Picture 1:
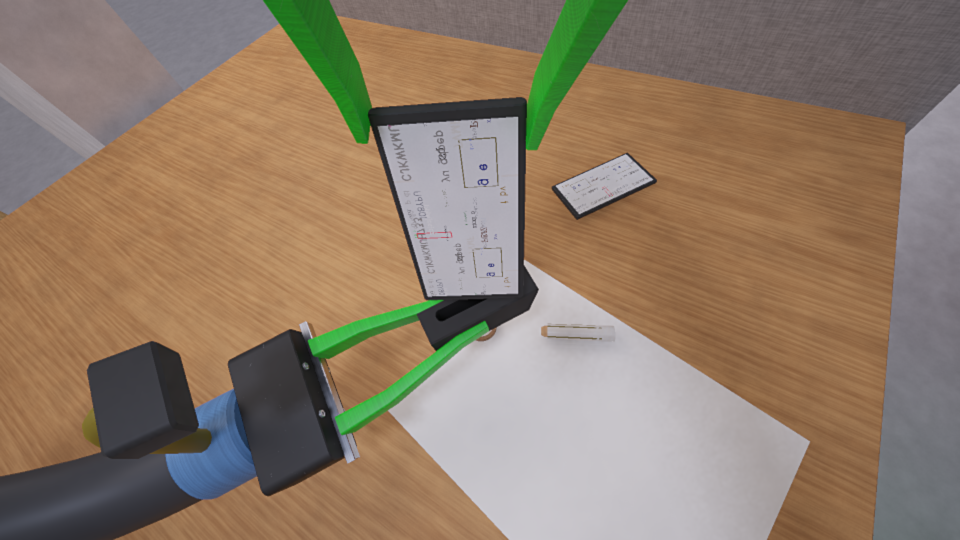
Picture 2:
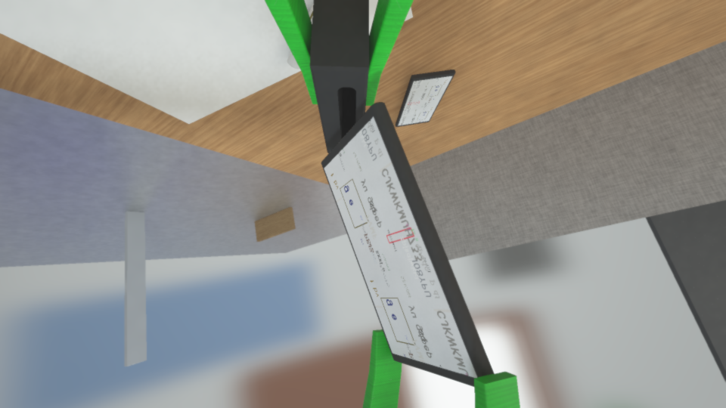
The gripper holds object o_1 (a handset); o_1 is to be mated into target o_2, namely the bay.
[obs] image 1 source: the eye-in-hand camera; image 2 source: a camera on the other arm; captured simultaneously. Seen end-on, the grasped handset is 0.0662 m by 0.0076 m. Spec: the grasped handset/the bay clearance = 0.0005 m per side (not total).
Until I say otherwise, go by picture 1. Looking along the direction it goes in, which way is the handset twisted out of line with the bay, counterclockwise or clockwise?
It's twisted 28° clockwise out of line.
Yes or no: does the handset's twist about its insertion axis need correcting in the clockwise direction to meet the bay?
No
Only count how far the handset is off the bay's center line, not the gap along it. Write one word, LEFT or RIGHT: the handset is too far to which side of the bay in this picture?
LEFT
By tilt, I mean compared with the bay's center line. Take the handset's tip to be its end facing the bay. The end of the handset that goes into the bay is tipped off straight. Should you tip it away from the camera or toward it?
away
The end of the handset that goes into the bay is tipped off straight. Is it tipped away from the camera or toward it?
toward
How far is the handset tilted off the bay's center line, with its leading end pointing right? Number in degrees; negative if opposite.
3
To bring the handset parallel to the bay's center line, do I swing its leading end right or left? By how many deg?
3 degrees left
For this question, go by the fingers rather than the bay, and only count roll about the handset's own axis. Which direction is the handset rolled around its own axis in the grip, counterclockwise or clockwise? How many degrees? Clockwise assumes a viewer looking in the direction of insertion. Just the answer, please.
2 degrees clockwise
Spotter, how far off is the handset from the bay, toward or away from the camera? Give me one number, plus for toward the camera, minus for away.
+2 mm
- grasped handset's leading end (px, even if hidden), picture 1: (473, 295)
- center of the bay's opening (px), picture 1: (480, 295)
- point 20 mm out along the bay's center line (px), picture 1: (480, 286)
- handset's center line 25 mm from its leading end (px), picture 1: (469, 269)
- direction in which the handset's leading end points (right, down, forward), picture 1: [0.08, 0.67, 0.74]
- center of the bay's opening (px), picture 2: (347, 126)
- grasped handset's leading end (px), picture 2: (347, 137)
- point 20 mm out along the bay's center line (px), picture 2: (347, 159)
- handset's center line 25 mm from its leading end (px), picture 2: (363, 180)
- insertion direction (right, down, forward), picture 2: [0.00, -0.97, 0.24]
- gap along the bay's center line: 10 mm
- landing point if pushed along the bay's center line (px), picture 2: (347, 121)
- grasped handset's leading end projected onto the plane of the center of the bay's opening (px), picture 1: (473, 299)
